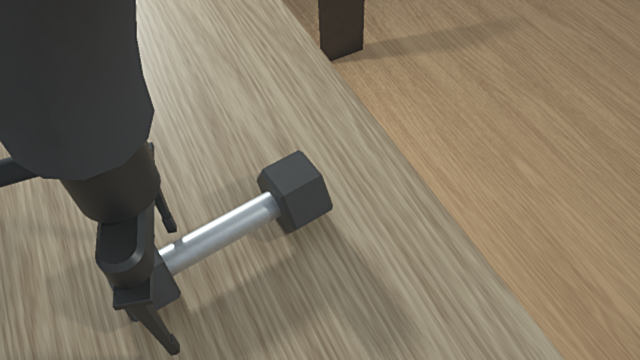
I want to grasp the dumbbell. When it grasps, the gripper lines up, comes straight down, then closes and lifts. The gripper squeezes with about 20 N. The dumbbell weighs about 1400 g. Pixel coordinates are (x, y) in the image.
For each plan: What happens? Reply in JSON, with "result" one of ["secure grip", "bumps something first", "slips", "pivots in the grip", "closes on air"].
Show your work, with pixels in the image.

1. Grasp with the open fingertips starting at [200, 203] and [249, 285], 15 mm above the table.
Way in: clear.
The fingers overlap it by 26 mm from their tips.
Width at the pads: 23 mm
Once gripped, the pads press on it head-on.
Weight: about 1400 g
Center of mass: [221, 232], 1 mm horizontally from the middle of where it's gripped
The pads can hold that.
Answer: {"result": "secure grip"}
